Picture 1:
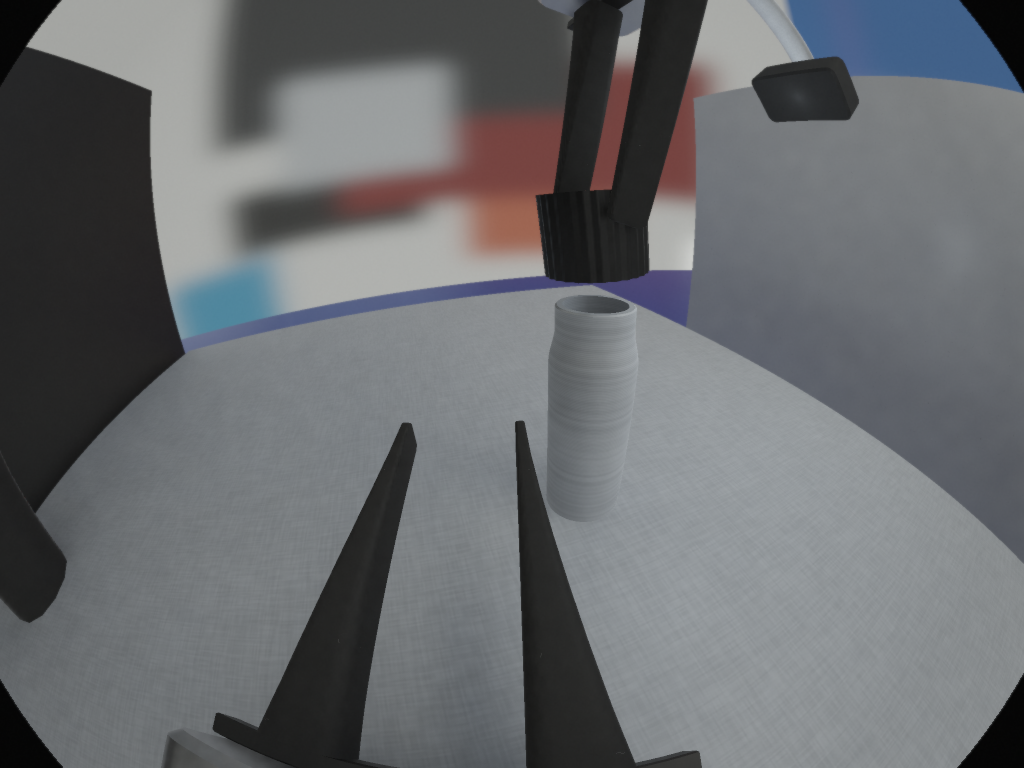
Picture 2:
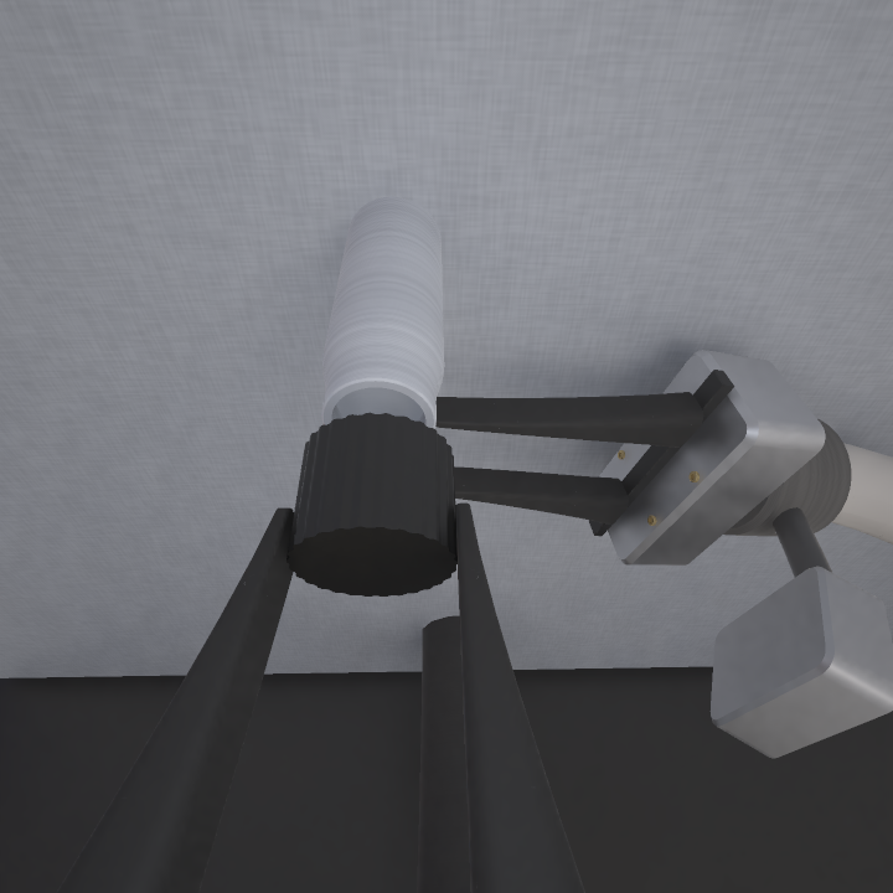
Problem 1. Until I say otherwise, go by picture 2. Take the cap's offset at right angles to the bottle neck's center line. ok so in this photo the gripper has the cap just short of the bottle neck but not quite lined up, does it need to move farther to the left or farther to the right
farther to the left
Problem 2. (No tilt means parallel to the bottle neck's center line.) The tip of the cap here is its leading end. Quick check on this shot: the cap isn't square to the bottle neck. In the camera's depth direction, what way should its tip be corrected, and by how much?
Away from the camera, 6°
